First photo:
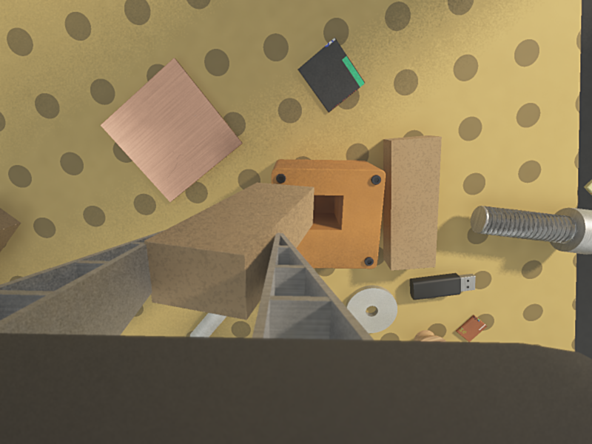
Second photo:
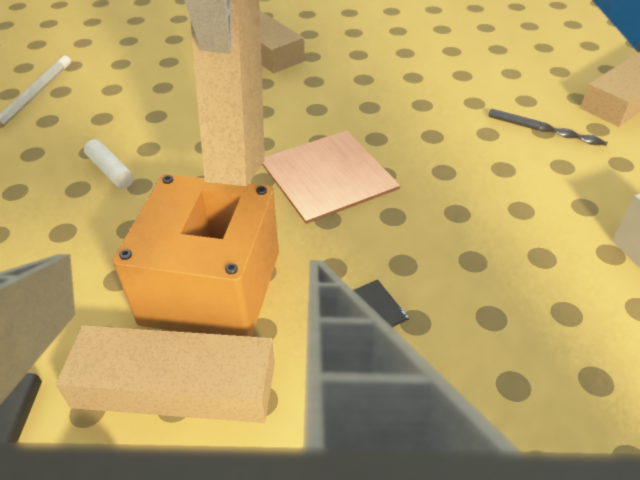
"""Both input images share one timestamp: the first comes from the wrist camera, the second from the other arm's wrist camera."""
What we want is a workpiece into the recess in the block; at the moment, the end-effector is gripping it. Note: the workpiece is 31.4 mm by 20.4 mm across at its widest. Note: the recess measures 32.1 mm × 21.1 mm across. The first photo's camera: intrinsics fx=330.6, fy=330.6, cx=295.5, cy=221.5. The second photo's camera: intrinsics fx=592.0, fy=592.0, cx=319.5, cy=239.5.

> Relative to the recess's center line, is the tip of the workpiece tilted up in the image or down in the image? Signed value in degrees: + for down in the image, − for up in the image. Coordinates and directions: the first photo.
-1.0
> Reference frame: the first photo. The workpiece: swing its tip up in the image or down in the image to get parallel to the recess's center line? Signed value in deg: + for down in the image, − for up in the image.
1.0
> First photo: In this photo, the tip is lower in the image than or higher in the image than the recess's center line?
higher
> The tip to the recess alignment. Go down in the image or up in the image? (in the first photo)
down
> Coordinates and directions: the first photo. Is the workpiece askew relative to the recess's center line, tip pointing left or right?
right
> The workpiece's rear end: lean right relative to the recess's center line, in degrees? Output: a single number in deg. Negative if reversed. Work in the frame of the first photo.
-15.3
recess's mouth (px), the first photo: [315, 212]
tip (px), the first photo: [284, 203]
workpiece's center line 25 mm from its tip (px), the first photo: [269, 216]
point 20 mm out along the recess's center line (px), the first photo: [317, 222]
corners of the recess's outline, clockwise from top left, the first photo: [288, 194], [343, 195], [341, 230], [287, 229]
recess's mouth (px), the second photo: [211, 213]
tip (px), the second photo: [235, 171]
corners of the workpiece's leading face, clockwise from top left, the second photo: [226, 157], [264, 160], [246, 186], [204, 182]
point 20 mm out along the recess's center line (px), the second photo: [205, 182]
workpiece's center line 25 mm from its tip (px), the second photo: [233, 122]
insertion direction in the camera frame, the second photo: [0.01, 0.70, 0.72]
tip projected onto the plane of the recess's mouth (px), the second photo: [238, 192]
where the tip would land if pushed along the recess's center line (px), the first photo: [285, 197]
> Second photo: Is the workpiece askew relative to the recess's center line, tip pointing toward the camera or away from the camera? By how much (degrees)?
toward, 14.6°
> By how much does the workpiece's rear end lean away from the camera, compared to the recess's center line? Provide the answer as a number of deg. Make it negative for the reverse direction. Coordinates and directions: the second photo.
14.6
